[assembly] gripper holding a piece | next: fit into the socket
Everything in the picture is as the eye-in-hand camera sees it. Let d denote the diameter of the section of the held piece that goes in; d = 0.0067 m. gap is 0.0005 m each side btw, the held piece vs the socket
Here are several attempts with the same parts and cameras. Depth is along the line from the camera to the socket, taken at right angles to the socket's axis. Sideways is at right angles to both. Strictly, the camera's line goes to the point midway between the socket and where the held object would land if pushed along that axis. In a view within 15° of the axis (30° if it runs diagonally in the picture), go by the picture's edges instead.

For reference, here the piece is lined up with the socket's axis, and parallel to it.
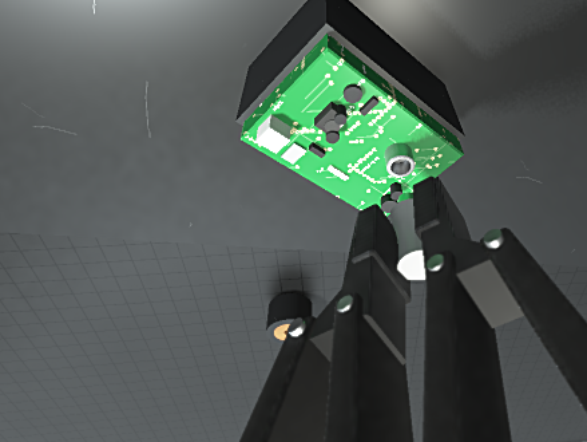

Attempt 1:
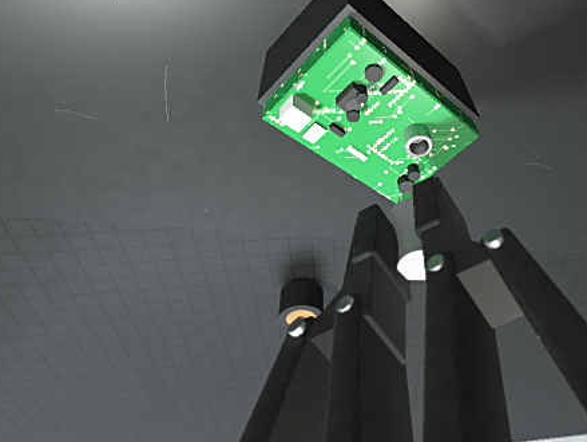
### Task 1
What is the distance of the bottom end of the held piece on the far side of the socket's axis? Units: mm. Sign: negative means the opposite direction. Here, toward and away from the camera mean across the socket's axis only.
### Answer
2.2
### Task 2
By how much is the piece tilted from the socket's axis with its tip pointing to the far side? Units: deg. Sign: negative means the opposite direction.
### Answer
0
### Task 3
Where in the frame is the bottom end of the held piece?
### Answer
(407, 198)

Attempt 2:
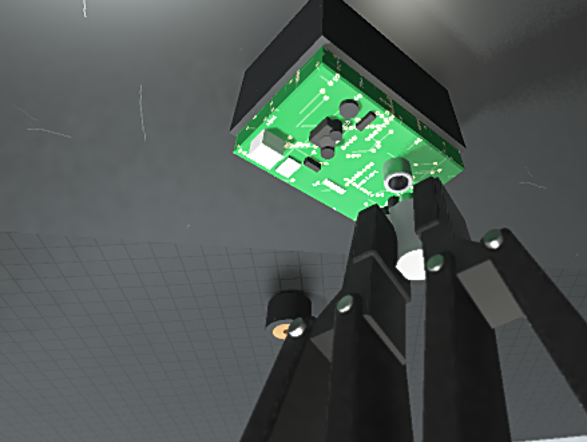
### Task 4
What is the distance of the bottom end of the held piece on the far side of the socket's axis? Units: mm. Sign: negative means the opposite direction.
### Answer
-0.8
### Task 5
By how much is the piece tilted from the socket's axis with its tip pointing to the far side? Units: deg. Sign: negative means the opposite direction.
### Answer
3
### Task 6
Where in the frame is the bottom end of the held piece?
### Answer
(407, 198)

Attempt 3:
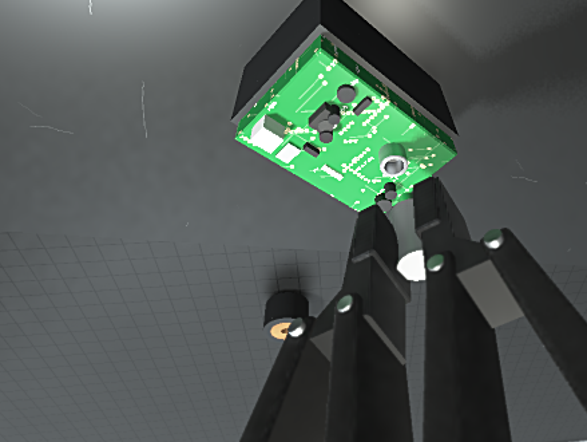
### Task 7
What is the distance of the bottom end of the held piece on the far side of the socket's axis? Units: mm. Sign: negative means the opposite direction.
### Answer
-0.6
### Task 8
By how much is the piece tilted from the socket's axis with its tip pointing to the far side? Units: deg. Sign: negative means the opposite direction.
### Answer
0
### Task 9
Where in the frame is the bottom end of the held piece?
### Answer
(407, 198)

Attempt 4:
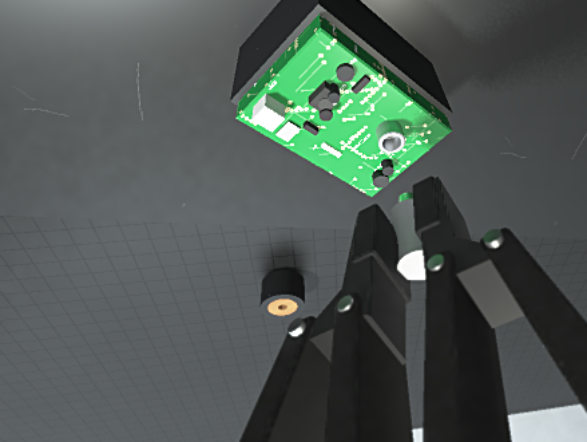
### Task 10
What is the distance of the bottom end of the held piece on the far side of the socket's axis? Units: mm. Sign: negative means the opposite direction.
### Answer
1.5
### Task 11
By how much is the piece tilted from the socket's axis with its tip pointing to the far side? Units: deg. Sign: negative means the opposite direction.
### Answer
3
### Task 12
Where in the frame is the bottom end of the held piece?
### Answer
(407, 198)

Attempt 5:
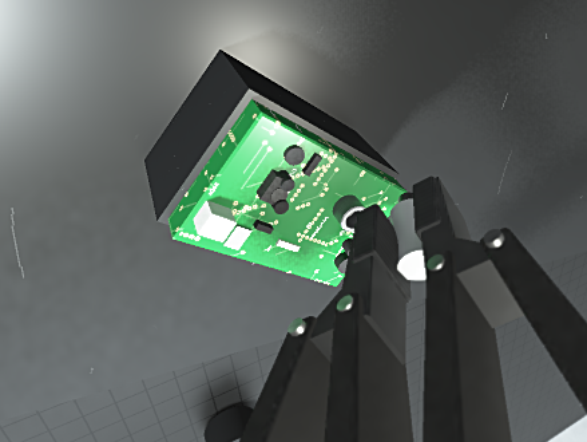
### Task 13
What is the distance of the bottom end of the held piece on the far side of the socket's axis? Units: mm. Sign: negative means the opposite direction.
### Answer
-0.3
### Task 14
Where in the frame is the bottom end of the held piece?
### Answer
(407, 198)
